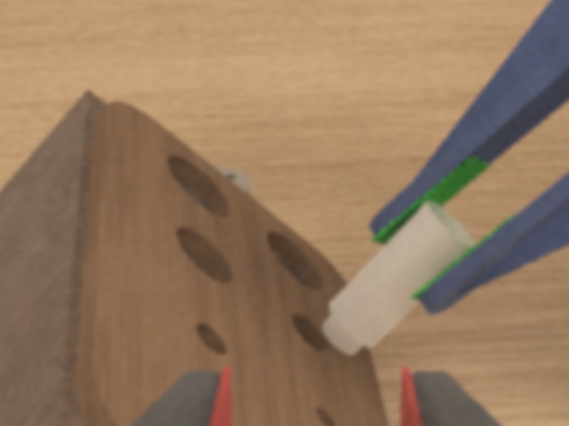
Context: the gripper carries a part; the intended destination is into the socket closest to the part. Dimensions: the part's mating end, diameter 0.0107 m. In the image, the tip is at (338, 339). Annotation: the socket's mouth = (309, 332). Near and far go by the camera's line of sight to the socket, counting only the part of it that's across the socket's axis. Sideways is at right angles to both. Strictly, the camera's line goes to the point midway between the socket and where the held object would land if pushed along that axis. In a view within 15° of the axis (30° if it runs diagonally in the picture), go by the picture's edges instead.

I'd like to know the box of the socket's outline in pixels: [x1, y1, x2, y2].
[291, 313, 326, 351]

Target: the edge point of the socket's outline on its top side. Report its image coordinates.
(292, 314)

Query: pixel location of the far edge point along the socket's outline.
(315, 327)

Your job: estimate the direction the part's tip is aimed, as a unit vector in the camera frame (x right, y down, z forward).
[-0.65, 0.65, 0.40]

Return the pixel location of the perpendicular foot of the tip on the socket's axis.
(318, 324)

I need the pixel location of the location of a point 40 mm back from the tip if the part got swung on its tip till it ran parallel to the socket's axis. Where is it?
(457, 231)

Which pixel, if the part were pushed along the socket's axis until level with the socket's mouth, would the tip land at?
(329, 347)

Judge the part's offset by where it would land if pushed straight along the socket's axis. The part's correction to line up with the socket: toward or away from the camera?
Toward

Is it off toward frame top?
No

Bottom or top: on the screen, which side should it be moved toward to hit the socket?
top

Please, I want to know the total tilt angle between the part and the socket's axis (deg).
3°
